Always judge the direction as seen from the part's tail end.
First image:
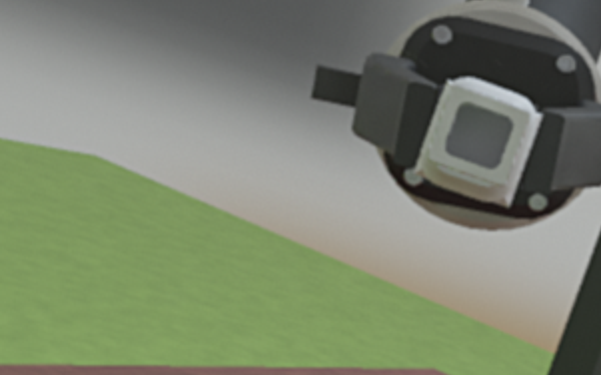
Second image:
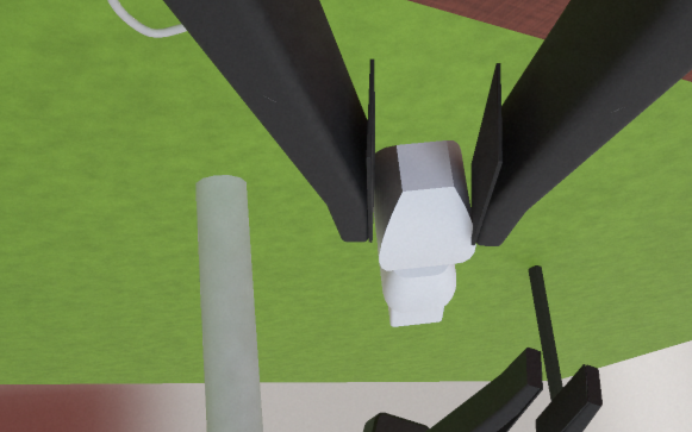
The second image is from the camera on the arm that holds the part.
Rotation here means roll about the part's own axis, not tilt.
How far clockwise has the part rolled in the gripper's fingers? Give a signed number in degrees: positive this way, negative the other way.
-8
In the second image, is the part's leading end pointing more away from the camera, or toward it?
Away
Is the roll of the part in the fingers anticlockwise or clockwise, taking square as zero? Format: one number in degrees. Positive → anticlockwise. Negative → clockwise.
+8
